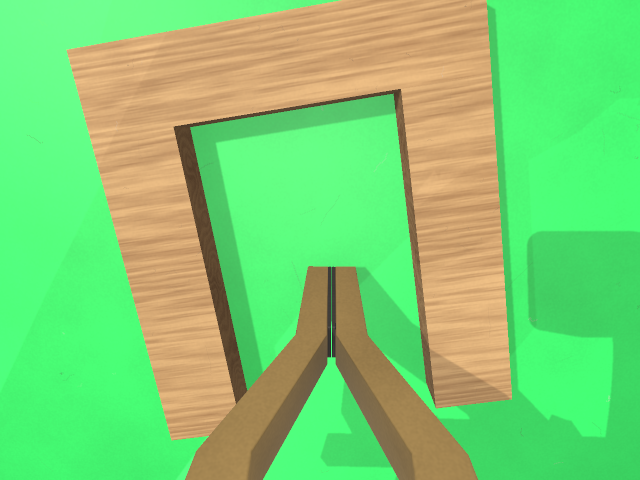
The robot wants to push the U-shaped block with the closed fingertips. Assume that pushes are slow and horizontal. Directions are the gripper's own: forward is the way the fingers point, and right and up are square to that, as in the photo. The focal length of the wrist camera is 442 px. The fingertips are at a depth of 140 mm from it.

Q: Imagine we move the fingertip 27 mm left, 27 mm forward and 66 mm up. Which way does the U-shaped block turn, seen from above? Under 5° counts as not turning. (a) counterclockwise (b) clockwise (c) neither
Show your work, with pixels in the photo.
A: The push goes from (331, 281) to (237, 41).
In the photo, it goes mostly up.
The center of mass is at (303, 200).
The push's line passes through the center of mass.
Pushing up, through the center of mass, slides it with almost no turn.
Answer: c
